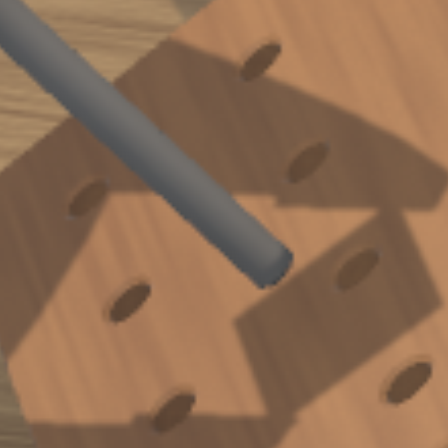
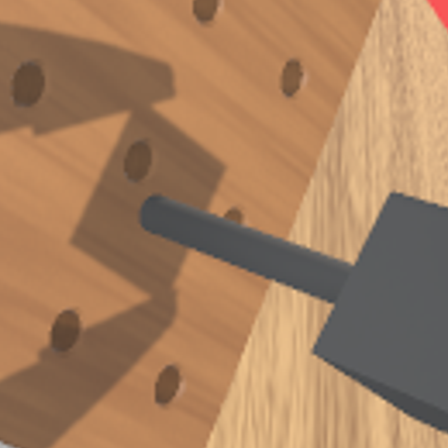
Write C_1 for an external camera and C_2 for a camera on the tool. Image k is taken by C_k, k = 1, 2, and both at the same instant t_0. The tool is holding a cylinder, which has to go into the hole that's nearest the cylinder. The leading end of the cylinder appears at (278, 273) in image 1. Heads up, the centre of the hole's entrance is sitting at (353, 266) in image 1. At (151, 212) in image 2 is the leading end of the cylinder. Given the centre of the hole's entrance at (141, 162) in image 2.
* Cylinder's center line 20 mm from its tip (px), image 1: (115, 121)
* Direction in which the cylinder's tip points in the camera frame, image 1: [0.73, 0.62, 0.28]
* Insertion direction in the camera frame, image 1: [0.66, 0.59, 0.47]
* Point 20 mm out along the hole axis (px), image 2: (285, 197)
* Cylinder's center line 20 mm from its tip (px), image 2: (272, 257)
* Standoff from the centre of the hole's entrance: 4.1 mm
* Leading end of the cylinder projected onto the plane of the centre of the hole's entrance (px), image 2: (124, 204)
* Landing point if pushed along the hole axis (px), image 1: (307, 303)
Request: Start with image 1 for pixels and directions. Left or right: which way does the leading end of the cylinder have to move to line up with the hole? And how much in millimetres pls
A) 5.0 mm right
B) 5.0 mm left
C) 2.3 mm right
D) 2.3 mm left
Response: A
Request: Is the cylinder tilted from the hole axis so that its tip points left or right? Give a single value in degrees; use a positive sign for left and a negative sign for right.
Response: -3.9
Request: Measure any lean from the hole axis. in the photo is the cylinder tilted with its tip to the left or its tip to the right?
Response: right
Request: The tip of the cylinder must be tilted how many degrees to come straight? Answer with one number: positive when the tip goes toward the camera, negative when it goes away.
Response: -10.8°
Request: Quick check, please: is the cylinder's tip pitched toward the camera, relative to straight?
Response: Yes
